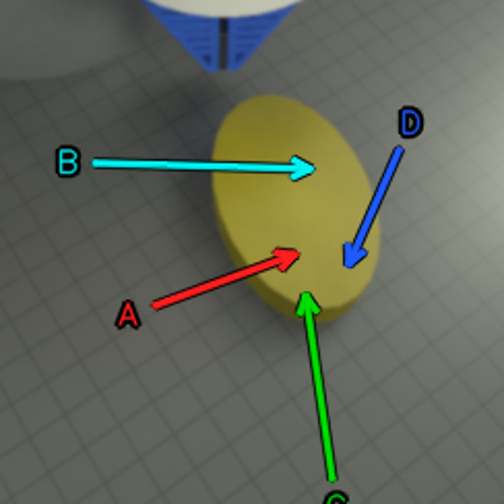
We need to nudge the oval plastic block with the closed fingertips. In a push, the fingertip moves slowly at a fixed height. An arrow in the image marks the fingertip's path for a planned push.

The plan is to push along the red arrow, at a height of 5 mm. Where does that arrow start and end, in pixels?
From (155, 305) to (294, 254)

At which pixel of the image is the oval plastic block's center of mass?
(292, 204)

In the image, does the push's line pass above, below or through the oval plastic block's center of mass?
Below it

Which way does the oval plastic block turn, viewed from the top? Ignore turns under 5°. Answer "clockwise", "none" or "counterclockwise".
counterclockwise
